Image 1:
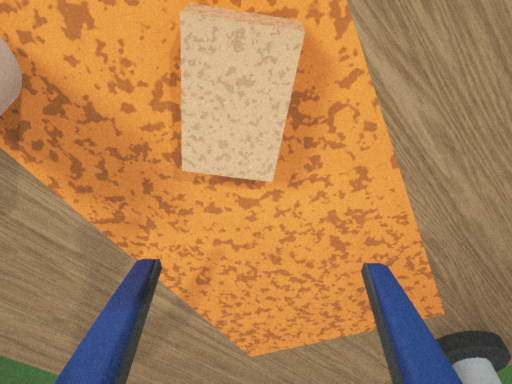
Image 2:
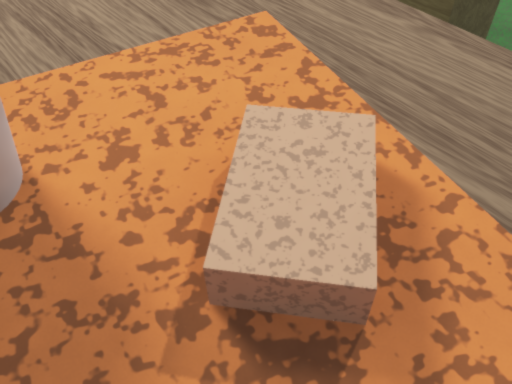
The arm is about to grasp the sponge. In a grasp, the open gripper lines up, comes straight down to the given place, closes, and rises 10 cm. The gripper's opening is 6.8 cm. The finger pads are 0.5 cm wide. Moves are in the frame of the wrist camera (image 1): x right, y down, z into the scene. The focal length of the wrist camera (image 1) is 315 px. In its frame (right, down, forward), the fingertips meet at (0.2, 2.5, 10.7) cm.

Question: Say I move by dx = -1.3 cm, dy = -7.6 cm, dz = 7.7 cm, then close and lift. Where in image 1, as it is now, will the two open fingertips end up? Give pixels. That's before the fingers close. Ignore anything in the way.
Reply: (178, 103) and (294, 104)

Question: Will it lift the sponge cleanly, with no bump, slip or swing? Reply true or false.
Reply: true

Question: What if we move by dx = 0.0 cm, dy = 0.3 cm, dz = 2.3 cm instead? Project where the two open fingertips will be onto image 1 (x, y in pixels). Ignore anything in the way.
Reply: (177, 256) and (343, 259)

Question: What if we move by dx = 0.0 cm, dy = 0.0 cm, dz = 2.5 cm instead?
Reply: (178, 249) and (342, 252)
